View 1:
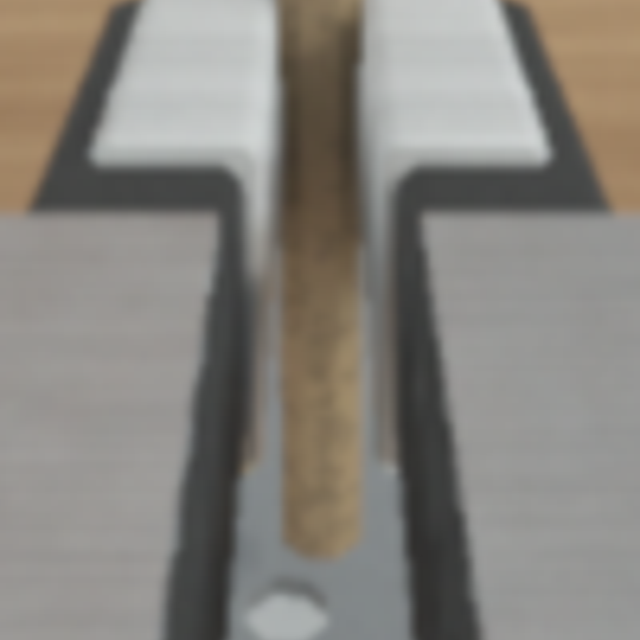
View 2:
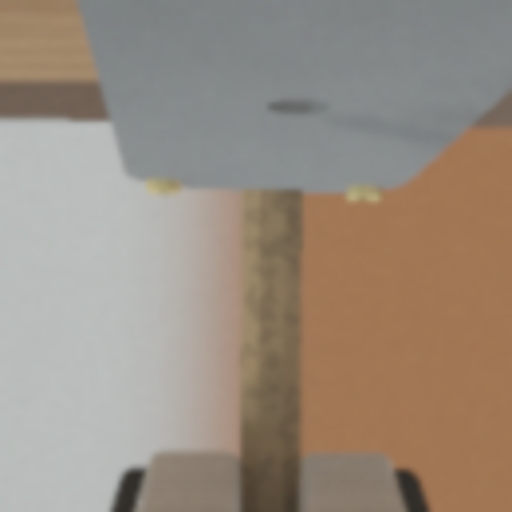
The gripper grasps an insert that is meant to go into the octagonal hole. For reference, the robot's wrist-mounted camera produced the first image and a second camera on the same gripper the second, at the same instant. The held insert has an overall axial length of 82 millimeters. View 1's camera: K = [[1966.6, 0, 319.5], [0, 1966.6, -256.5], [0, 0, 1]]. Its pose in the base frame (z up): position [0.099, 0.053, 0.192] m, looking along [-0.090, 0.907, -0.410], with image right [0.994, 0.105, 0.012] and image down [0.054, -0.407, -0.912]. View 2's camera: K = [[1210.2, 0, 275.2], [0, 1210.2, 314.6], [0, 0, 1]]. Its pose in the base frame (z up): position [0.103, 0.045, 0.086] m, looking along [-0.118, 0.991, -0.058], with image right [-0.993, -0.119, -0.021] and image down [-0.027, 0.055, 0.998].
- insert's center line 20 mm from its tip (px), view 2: [270, 374]
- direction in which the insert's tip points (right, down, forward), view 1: [0.00, 0.94, 0.34]
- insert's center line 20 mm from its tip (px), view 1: [320, 328]
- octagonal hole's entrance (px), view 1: [286, 609]
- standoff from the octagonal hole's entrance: 9.3 mm
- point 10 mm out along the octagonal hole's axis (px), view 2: [298, 198]
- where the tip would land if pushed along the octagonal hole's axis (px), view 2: [274, 106]
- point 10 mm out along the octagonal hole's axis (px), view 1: [287, 521]
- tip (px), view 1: [320, 530]
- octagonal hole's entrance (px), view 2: [299, 107]
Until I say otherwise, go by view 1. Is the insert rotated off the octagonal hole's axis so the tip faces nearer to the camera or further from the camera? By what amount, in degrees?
5° nearer
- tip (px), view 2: [272, 190]
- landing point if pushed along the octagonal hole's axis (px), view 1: [319, 612]
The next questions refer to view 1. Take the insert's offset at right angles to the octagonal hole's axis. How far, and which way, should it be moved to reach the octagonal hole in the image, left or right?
2.8 mm left
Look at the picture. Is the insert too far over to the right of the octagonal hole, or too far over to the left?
right
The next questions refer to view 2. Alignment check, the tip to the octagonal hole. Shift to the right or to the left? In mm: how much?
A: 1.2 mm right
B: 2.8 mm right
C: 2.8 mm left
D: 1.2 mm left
B
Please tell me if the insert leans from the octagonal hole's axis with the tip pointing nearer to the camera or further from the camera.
nearer
